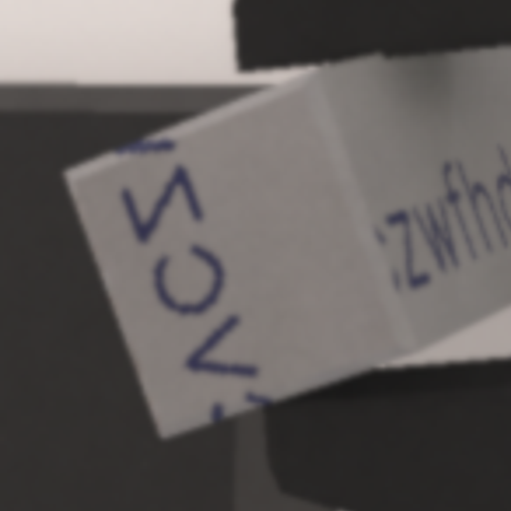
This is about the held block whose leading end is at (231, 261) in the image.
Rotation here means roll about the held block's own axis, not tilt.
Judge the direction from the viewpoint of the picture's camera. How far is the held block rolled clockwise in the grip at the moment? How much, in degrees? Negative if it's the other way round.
-17
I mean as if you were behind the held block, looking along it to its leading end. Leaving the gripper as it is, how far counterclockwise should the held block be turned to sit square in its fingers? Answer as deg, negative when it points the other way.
17
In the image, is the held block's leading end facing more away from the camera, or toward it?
toward
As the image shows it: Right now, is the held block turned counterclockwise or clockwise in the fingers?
counterclockwise
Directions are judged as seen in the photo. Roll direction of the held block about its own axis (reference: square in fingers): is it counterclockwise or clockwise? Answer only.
counterclockwise
